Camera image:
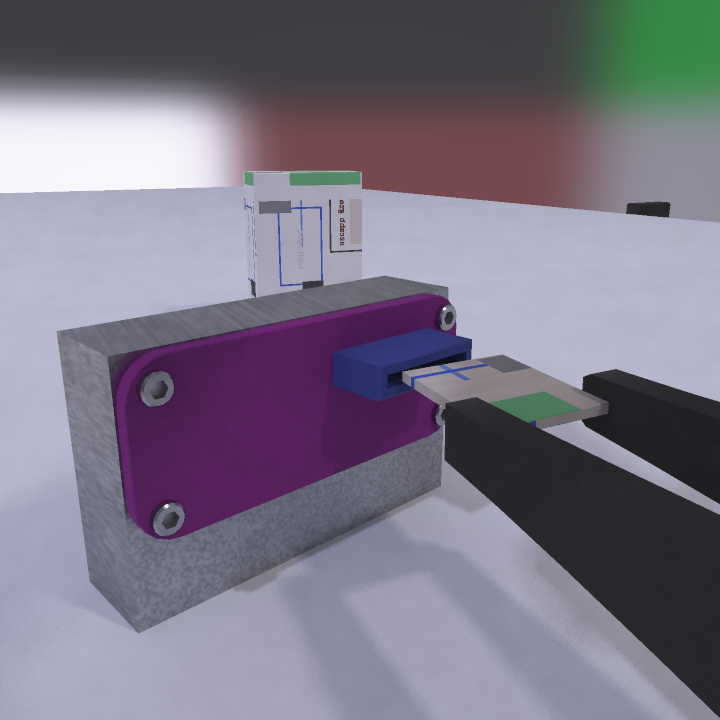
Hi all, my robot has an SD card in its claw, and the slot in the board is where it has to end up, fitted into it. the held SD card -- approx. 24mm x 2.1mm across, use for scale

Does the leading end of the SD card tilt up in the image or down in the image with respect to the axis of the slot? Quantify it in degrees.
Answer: up, 7°

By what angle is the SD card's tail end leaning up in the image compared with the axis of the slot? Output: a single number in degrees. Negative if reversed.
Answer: -7

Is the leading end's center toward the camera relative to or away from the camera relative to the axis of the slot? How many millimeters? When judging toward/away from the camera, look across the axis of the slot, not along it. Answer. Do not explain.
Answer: away, 2.6 mm

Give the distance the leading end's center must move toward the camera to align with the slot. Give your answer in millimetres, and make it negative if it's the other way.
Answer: 2.6

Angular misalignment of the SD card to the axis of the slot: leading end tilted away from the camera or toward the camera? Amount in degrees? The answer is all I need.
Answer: away, 17°

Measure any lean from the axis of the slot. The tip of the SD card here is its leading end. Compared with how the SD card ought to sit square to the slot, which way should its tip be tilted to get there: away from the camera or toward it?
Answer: Toward it

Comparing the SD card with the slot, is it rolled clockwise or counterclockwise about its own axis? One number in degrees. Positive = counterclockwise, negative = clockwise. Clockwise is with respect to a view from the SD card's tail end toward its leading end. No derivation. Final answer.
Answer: 2

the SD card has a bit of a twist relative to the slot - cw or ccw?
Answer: ccw
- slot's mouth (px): x=428, y=369
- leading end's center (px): x=453, y=367
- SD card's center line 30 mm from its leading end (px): x=546, y=416
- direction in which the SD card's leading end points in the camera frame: [-0.41, -0.27, 0.87]
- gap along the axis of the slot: 4.0 mm
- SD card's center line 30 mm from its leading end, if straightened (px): x=584, y=404
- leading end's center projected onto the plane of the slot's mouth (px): x=438, y=363
